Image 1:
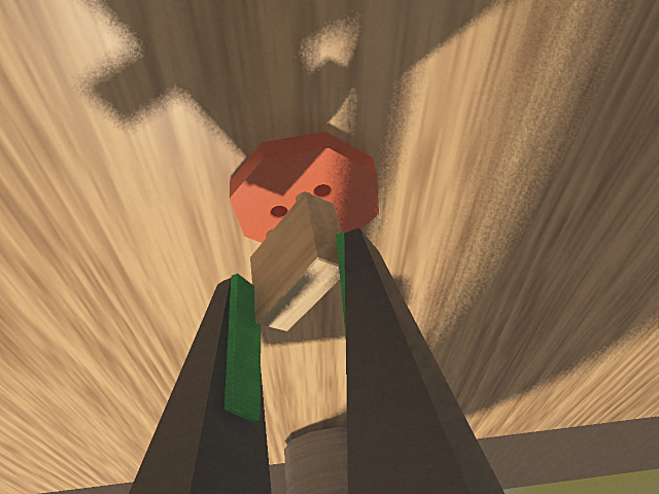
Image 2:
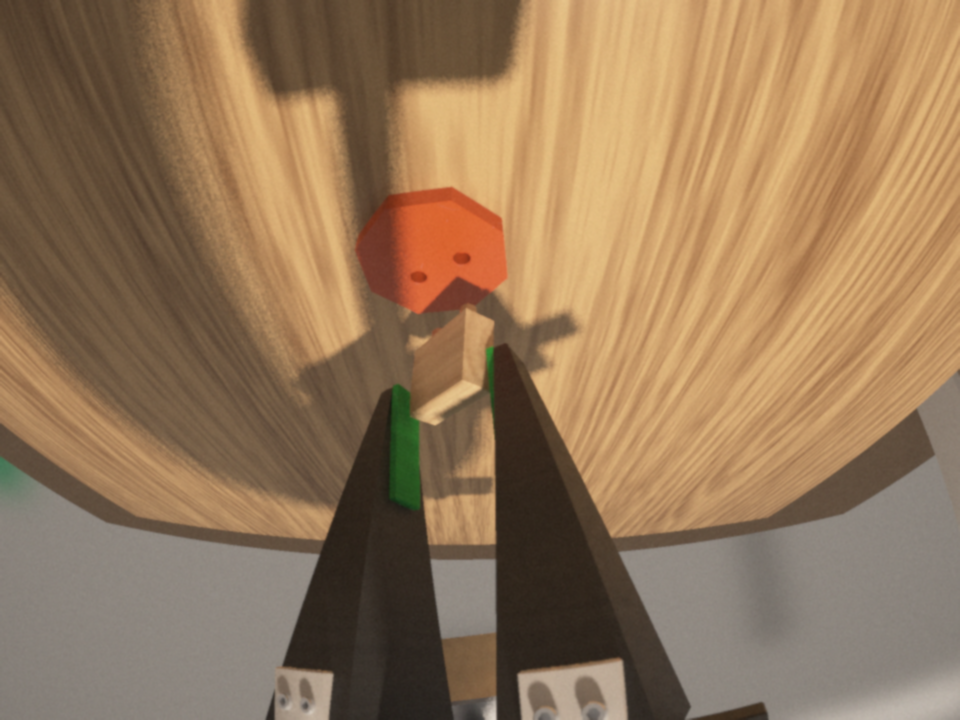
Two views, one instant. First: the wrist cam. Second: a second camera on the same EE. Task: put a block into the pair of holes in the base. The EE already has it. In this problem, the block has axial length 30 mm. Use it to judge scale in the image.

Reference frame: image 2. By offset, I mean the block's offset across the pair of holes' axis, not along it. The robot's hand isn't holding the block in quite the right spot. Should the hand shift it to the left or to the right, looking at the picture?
It should shift it to the left.
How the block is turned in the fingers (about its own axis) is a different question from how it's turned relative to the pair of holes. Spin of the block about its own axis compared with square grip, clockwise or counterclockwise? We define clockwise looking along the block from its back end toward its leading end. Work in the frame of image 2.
Counterclockwise
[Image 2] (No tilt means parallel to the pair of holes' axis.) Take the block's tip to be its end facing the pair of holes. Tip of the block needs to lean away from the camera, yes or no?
Yes
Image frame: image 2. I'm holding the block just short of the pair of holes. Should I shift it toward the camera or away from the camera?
I should shift it toward the camera.
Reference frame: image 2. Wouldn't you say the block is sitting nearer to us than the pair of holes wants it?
No
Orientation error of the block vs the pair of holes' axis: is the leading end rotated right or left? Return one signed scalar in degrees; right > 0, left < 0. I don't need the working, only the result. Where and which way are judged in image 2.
2
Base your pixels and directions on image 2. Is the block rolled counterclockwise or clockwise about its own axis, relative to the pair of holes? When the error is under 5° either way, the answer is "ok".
Counterclockwise
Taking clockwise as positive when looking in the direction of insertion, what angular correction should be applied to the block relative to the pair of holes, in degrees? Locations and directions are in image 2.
24°
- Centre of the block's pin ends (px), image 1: (288, 215)
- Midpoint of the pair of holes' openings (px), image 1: (300, 202)
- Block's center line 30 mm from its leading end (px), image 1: (301, 297)
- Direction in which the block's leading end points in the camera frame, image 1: [-0.16, -0.73, 0.66]
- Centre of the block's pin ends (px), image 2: (453, 320)
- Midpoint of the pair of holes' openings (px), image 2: (439, 268)
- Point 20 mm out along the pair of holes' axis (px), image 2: (436, 315)
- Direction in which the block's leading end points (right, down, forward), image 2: [0.03, -0.85, 0.52]
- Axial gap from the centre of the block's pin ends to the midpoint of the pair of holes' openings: 13.9 mm
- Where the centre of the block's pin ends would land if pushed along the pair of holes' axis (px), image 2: (454, 288)
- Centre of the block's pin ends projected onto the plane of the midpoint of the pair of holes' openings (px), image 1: (285, 182)
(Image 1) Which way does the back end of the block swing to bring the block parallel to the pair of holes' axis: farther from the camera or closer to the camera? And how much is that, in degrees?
Farther, 4°
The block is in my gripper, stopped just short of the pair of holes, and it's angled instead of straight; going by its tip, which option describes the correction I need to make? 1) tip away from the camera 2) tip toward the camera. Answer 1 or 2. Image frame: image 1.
2
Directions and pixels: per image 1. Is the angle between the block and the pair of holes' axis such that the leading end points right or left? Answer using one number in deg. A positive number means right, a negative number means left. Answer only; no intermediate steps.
-3
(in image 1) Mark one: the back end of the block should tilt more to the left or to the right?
left
